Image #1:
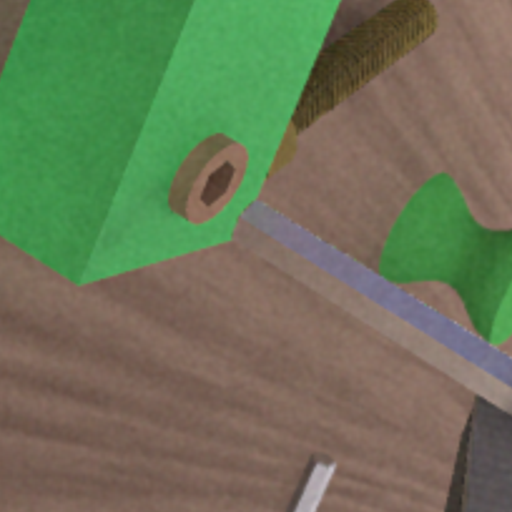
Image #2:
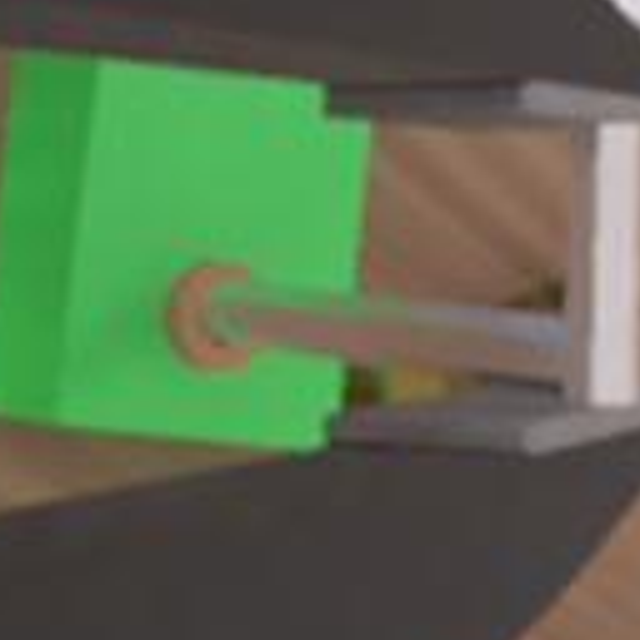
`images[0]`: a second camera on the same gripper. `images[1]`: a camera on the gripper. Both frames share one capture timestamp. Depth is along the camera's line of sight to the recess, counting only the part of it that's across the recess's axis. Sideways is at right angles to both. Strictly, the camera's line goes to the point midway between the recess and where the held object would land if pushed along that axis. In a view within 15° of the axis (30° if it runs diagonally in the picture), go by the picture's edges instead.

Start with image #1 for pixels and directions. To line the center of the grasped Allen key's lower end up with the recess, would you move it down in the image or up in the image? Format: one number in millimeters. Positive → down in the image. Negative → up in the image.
-1.7

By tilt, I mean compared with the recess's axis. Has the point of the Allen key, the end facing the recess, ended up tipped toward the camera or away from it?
Toward the camera

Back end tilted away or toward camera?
away

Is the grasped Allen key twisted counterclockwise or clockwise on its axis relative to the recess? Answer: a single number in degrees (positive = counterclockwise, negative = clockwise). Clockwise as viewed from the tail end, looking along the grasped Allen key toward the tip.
+9

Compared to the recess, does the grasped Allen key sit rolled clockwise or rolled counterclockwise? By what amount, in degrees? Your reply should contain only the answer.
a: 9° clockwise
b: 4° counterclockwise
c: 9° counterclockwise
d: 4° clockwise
c

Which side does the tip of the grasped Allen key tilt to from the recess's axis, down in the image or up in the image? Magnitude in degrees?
up, 1°

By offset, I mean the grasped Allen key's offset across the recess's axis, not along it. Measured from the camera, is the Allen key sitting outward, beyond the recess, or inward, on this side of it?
Inward

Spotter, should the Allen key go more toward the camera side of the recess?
No
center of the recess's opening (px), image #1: [217, 184]
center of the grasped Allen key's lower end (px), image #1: [245, 219]
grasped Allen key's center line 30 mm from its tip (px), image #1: [476, 364]
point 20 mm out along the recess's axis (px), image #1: [361, 269]
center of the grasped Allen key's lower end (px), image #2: [223, 310]
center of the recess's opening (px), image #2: [225, 316]
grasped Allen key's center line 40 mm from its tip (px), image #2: [538, 352]
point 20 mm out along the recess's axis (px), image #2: [349, 322]
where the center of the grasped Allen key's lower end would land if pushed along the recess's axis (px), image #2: [183, 309]
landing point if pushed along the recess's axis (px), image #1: [194, 188]

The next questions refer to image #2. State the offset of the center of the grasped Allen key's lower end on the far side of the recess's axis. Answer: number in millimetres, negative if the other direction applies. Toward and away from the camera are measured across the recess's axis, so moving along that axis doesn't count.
-4.4

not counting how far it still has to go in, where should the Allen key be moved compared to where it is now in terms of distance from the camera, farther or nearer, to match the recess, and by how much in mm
farther, 4.4 mm
